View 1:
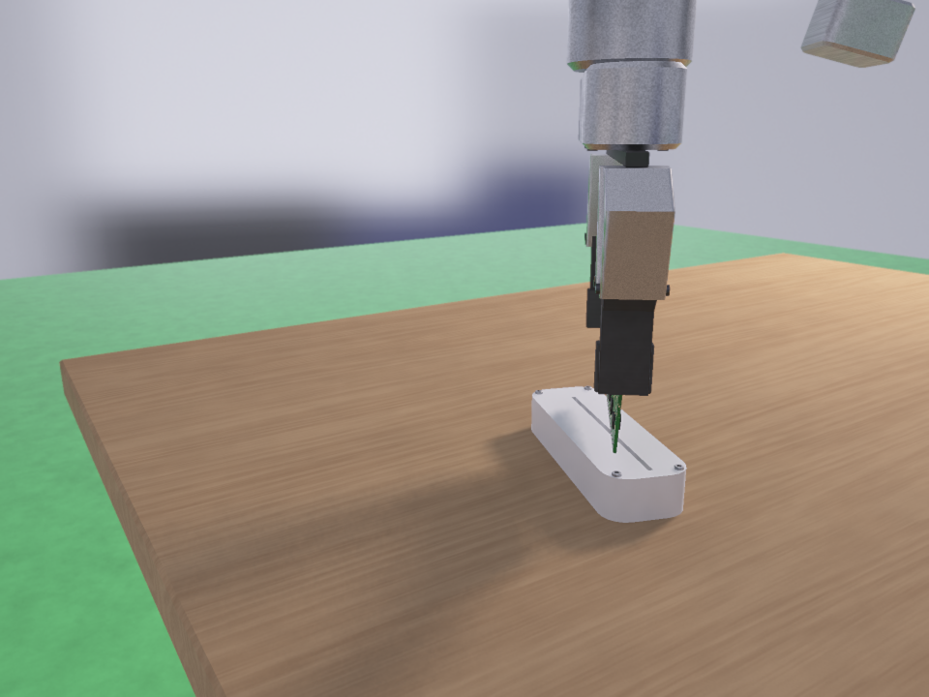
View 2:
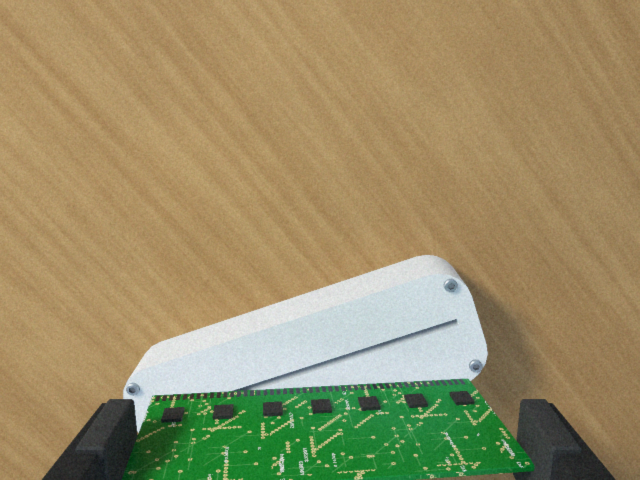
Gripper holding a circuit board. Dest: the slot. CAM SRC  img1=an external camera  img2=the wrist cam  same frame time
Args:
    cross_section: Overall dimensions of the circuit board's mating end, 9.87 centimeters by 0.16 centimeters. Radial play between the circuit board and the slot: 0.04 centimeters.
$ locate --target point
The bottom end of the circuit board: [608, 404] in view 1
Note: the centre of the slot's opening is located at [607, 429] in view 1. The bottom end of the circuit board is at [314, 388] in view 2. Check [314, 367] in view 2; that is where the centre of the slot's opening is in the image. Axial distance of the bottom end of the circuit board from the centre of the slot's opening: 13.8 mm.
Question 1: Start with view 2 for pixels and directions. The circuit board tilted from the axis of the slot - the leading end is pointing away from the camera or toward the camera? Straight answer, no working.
away
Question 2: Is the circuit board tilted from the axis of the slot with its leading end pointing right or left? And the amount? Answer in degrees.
left, 6 deg
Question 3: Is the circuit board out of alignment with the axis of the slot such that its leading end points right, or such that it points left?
left
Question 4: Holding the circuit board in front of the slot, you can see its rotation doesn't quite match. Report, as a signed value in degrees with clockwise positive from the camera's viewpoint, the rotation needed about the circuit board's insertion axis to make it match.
-19 degrees
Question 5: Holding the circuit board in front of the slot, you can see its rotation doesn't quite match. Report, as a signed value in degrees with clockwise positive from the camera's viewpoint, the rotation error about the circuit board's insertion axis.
+19 degrees
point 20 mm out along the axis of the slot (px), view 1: [609, 392]
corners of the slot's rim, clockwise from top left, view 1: [572, 398], [576, 397], [651, 468], [646, 468]
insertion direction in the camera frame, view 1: [0.01, 0.96, 0.28]
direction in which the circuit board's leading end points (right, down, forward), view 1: [-0.01, 0.92, 0.38]
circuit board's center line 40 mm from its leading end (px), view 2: [330, 466]
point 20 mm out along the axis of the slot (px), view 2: [313, 399]
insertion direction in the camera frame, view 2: [0.00, -0.26, 0.96]
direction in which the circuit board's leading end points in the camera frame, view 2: [-0.11, -0.23, 0.97]
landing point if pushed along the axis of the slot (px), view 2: [315, 367]
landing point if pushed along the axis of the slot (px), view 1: [607, 429]
